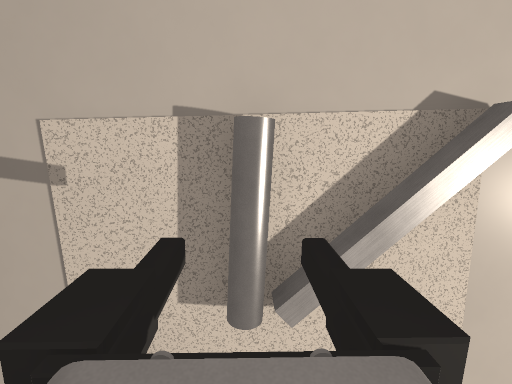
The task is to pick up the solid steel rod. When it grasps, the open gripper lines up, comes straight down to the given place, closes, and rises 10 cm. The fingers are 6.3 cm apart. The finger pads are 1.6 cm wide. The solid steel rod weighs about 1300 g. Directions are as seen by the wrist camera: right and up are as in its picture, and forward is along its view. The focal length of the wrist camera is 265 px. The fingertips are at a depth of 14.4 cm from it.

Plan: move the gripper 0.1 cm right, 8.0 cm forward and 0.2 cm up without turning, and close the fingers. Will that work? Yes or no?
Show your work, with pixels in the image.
Open fingertips: (211, 227) and (285, 228)
Their height above the table: 2.7 cm
Way in: clear.
The fingers overlap it by 0.7 cm from their tips.
They meet a corner or a slope.
That's too steep for friction to hold.
Answer: No

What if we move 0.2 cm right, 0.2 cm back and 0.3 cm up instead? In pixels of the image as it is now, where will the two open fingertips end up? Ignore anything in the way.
(187, 247) and (304, 247)
